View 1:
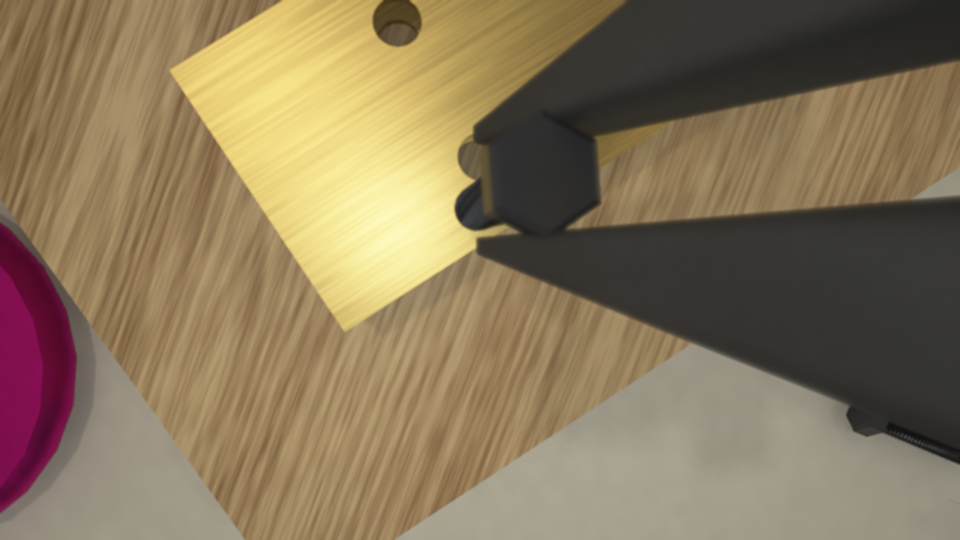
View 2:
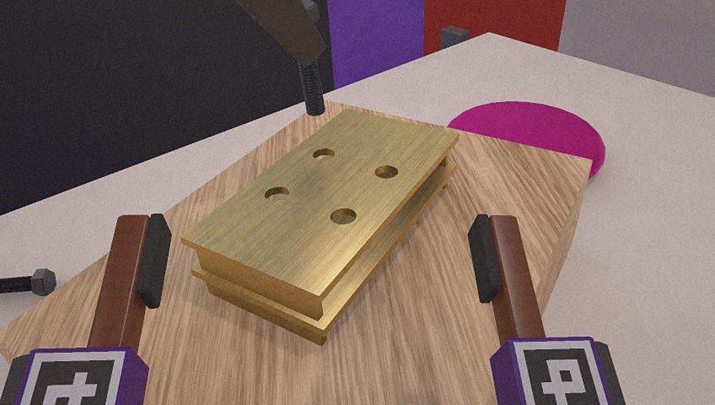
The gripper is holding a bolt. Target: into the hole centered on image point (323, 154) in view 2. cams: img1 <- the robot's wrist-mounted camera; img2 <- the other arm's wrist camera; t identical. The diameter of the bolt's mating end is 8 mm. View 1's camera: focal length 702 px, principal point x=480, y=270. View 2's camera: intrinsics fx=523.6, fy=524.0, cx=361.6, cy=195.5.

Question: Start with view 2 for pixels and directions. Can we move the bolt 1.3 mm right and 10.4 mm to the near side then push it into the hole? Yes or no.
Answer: No. Tilt the bolt's back end 3 degrees right and 5 degrees to the far side, pivoting on its tip. Then make that move, and push it straight in.
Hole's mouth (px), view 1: x=481, y=156
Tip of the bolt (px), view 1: x=475, y=208
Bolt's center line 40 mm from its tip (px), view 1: x=535, y=179
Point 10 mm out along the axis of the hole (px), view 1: x=486, y=151
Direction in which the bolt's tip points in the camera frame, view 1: [-0.18, 0.00, 0.98]
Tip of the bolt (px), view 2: x=316, y=111
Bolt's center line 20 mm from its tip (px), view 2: x=308, y=67
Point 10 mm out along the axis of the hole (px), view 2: x=321, y=133
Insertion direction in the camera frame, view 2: [0.05, 0.81, 0.59]
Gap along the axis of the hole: 14.7 mm
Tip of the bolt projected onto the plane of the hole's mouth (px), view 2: x=319, y=142
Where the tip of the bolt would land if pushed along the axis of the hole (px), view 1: x=468, y=210
